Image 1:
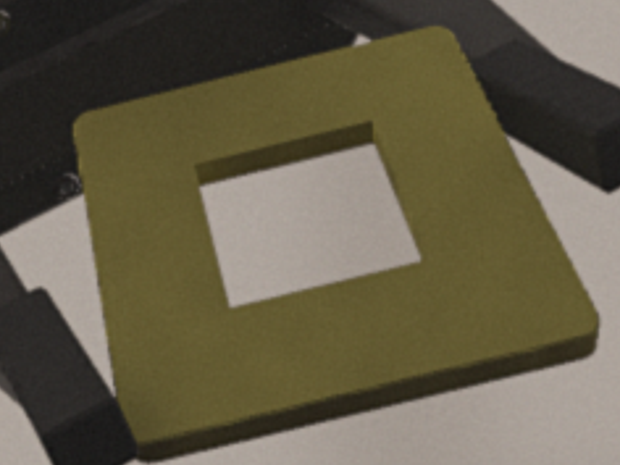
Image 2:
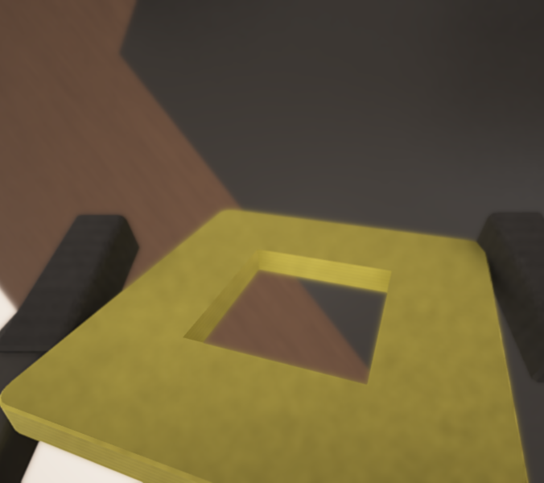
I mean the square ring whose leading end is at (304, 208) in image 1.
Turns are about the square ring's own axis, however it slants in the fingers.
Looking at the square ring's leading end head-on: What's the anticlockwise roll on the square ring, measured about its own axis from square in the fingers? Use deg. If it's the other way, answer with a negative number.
-18
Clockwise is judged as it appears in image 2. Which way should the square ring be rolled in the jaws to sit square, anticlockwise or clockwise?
anticlockwise
